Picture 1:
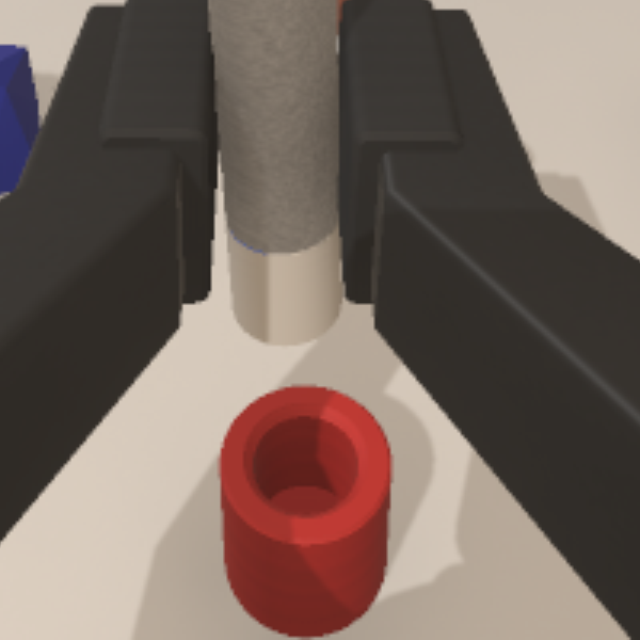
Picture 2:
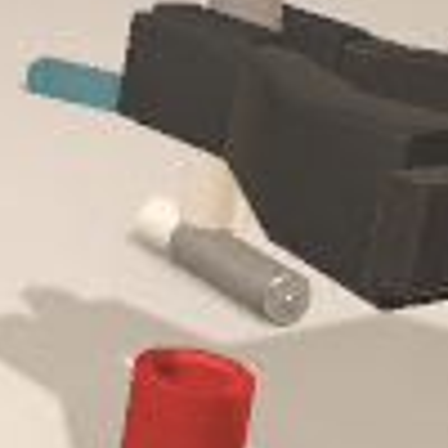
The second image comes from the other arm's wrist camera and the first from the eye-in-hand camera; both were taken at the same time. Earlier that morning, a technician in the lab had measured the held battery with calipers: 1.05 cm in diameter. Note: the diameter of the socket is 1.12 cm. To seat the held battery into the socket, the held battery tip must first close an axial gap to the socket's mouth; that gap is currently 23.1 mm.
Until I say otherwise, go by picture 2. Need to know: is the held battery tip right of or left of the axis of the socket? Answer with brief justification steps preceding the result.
Tip at [212, 221], socket at [195, 369]
Gap along the axis ≈ 23.1 mm
Pushed straight in, it lands at [187, 371]
Its miss has a component of 7.2 px left
Scale that way ≈ 6.81 px/mm
Offset = 7.2 / 6.81 = 1.1 mm
Answer: Left
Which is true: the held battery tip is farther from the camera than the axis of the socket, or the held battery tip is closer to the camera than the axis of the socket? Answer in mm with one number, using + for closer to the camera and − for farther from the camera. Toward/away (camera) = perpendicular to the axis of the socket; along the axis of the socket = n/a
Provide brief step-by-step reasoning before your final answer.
Picture 2: tip at [212, 221], socket at [195, 369]
Picture 1: tip at [287, 303], socket at [305, 457]
Let g be the gap along the axis, d the offset away from picture 2's camera, and s the offset to the right in picture 2
s ≈ -1.1 mm
In picture 2 it looks 21.1 mm out along the axis: 0.94 g + 0.35 d = 21.1
In picture 1 it looks -1.8 mm across the axis (right is positive): 0.75 d + 0.67 s = -1.8
Solving: g = 23.0 mm, d = -1.4 mm
Answer: 1.4
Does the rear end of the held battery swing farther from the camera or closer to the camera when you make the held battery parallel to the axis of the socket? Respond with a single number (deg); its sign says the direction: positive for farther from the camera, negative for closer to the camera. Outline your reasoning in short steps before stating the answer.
If it were straight, the held battery would be seen about 73° from end-on
It's seen about 72° from end-on
Its rear end leans 73 - 72 = 1° closer to the camera, so its tip points farther from the camera
Answer: 1
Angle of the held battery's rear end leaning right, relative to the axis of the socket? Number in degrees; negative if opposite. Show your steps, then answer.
Tip at [212, 221]
30 mm back along its center line: [242, 22]
If it were straight, that would be at [245, 21]
The difference has a component of 2.8 px left
At about 7.04 px/mm, that's 2.8 / 7.04 = 0.4 mm
Its rear end leans asin(0.4 / 30) = 1° that way, so its tip points right
Answer: -1
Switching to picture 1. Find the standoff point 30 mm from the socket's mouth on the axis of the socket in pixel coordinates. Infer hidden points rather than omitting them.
[306, 249]
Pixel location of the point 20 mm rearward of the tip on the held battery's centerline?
[279, 142]
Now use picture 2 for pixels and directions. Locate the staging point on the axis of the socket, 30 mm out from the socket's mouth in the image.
[227, 175]
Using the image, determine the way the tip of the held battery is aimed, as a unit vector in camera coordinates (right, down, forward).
[-0.13, 0.97, 0.20]
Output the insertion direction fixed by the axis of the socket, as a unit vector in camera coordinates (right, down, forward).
[-0.15, 0.97, 0.18]
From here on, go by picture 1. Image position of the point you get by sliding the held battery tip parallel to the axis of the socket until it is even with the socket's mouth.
[288, 459]
